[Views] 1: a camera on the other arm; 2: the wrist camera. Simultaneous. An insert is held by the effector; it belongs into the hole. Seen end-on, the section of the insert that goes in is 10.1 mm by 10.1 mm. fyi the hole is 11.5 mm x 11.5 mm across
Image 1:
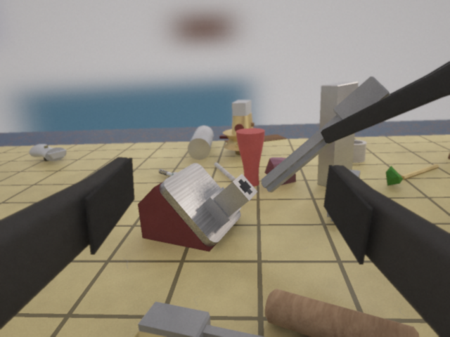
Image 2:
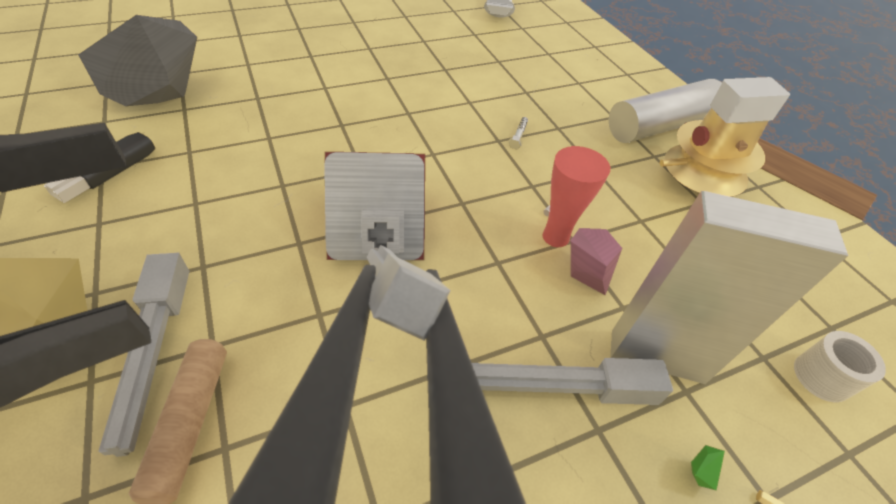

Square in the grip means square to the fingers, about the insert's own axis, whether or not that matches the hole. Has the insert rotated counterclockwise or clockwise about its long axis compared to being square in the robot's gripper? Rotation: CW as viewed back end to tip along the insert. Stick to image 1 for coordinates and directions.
clockwise
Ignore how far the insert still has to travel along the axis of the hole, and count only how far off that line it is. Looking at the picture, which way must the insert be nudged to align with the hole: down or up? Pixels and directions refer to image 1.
Up
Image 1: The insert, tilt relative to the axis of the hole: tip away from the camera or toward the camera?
toward
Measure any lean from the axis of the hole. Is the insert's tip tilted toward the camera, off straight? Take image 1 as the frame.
Yes.
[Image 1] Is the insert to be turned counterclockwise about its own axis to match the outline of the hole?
yes
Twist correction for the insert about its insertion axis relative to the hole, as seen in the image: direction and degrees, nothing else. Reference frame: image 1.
counterclockwise 27°
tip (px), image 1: (266, 186)
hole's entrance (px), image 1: (245, 186)
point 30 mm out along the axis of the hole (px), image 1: (277, 159)
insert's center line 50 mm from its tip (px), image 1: (327, 135)
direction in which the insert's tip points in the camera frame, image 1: [-0.69, 0.63, 0.36]
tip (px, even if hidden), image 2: (379, 257)
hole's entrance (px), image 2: (380, 235)
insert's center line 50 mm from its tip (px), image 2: (393, 277)
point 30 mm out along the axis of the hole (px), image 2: (376, 242)
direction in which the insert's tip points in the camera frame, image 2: [-0.23, -0.12, 0.97]
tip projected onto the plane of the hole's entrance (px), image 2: (381, 254)
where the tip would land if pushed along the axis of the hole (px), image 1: (253, 196)
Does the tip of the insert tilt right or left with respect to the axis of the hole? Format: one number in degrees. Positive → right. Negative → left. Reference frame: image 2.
-8
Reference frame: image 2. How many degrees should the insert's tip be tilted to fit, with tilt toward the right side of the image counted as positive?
8°
